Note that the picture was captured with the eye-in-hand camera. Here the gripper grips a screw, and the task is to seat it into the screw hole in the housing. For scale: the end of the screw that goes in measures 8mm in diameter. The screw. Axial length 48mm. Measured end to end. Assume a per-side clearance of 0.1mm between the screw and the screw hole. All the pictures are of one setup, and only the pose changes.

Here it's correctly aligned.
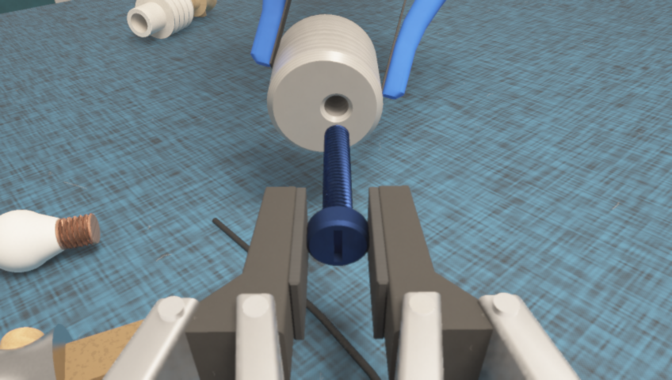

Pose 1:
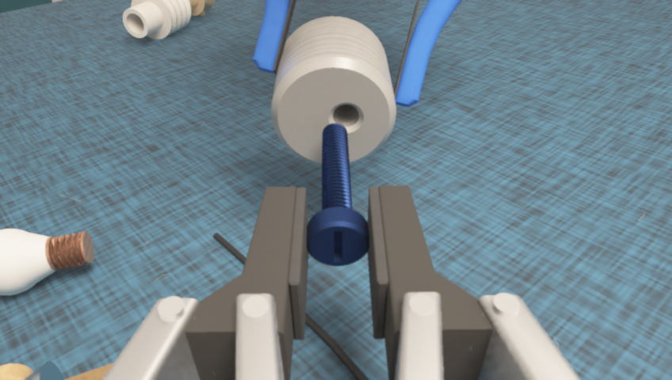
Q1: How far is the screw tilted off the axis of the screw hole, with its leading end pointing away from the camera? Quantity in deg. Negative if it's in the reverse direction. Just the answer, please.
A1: -1
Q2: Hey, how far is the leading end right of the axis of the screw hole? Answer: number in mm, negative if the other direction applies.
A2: -3.7

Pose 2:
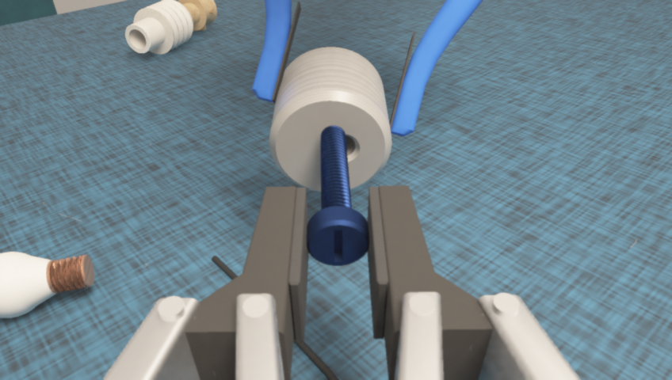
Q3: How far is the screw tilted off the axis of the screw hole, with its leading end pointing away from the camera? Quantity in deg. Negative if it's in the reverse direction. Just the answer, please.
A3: 0
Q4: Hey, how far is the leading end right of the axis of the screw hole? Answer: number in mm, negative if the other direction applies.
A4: -3.0

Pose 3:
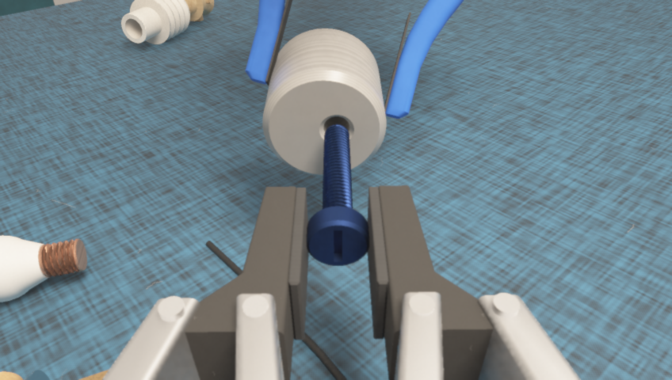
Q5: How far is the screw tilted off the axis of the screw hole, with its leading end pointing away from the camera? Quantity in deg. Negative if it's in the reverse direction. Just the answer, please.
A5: 0
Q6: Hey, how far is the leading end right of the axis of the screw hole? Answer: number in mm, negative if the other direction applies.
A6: 0.0

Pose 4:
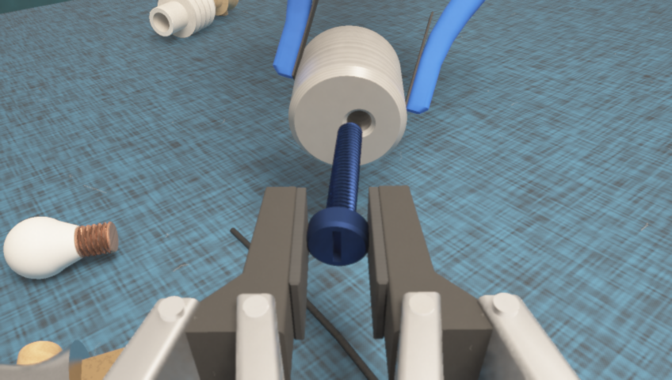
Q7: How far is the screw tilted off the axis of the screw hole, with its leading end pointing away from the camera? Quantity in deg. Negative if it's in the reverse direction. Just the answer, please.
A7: -1
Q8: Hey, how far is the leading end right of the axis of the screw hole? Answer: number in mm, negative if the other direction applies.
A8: -2.8

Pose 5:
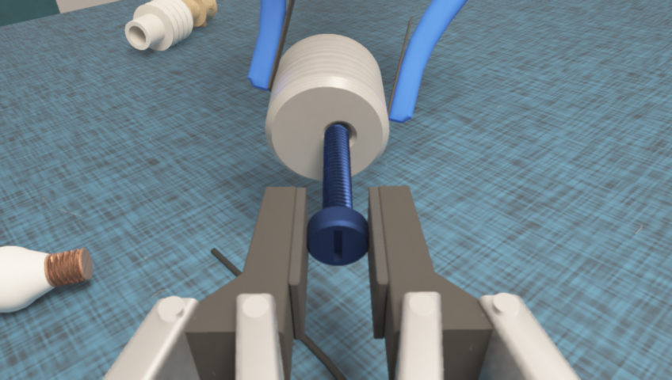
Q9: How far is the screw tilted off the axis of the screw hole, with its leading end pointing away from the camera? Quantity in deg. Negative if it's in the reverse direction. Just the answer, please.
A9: 0
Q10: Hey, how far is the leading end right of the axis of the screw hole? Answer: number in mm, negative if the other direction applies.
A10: -0.9

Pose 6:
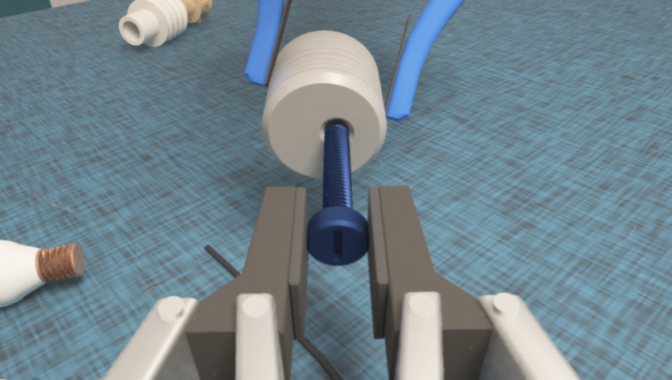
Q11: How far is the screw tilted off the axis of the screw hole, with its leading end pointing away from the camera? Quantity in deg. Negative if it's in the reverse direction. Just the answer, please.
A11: 0
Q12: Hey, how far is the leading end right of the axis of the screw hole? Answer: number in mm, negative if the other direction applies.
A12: 0.0

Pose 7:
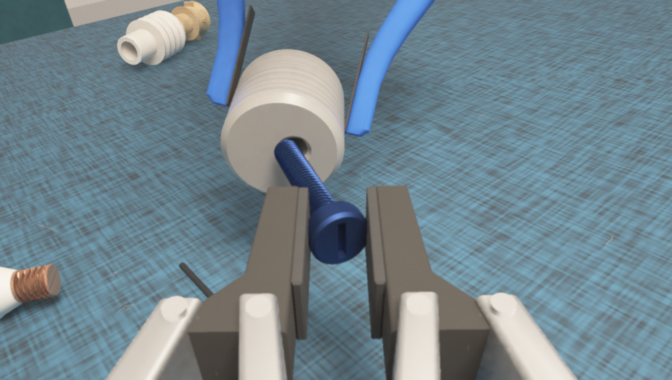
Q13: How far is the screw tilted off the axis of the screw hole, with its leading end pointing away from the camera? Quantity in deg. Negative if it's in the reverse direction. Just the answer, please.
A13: 9
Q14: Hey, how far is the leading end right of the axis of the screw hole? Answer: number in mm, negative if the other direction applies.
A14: -2.6
